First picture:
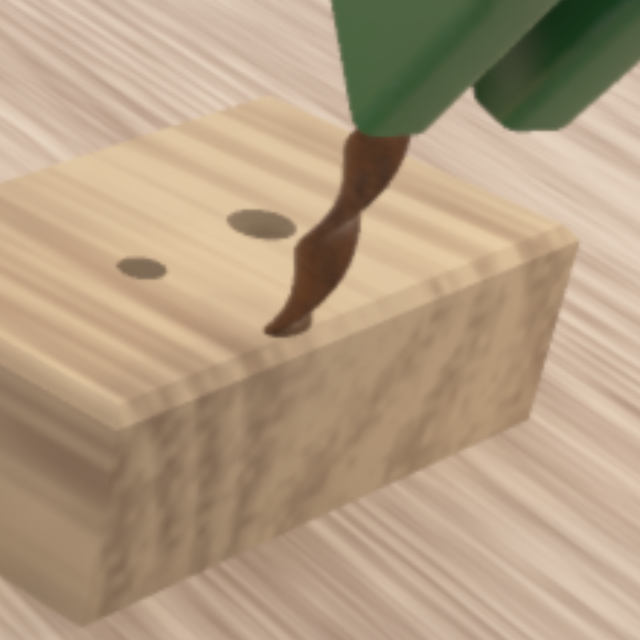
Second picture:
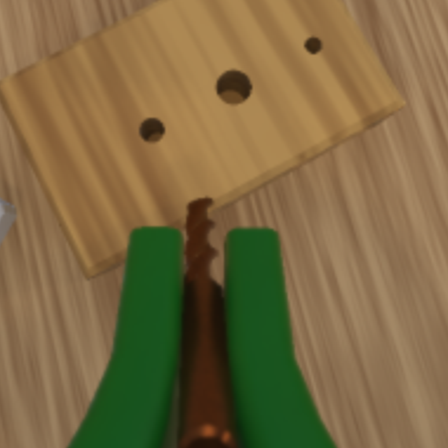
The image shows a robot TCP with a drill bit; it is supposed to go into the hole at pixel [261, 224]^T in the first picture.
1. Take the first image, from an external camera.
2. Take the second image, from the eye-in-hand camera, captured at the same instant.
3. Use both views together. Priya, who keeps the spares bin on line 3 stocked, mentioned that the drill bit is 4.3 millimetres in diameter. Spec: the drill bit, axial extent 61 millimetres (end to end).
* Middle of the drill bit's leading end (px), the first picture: [287, 326]
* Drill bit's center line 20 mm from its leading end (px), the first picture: [379, 140]
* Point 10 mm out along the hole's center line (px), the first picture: [285, 113]
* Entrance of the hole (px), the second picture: [233, 87]
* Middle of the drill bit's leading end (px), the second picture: [200, 204]
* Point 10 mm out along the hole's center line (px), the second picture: [237, 71]
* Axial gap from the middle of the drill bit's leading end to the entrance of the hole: 0.5 mm
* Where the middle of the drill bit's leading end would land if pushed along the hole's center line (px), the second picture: [200, 204]
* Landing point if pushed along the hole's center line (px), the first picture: [286, 332]
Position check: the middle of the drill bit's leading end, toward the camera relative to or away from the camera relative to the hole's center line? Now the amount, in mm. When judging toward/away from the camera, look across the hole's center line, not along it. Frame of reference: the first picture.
Toward, 19.1 mm
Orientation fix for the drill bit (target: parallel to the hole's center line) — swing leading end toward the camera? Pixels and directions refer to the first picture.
Yes
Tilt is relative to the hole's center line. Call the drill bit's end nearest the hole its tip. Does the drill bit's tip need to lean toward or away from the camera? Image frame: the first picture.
It needs to lean toward the camera.
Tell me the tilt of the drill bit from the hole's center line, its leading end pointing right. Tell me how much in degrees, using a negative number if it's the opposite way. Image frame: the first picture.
-10
